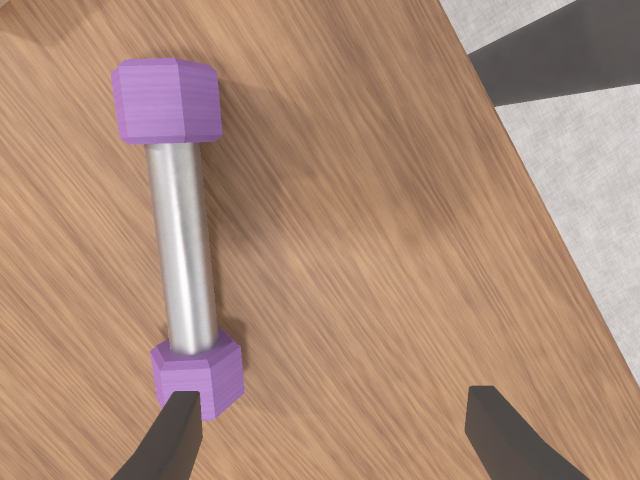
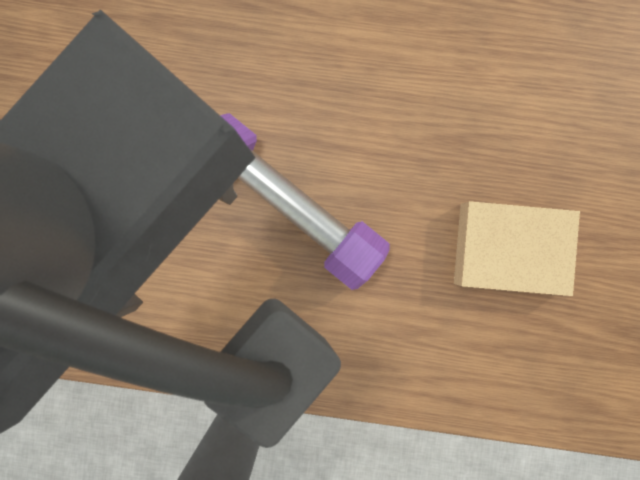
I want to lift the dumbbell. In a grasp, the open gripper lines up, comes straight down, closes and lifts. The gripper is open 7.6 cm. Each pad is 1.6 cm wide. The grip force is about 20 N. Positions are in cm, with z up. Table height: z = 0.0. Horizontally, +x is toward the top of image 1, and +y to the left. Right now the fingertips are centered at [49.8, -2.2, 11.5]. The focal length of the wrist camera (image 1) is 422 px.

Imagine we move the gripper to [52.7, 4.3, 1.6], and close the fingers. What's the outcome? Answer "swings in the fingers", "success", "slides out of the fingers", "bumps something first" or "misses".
success

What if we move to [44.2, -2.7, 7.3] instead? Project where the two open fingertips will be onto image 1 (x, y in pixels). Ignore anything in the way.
[244, 469] and [428, 464]

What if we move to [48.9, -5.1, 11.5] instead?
[305, 442] and [560, 436]
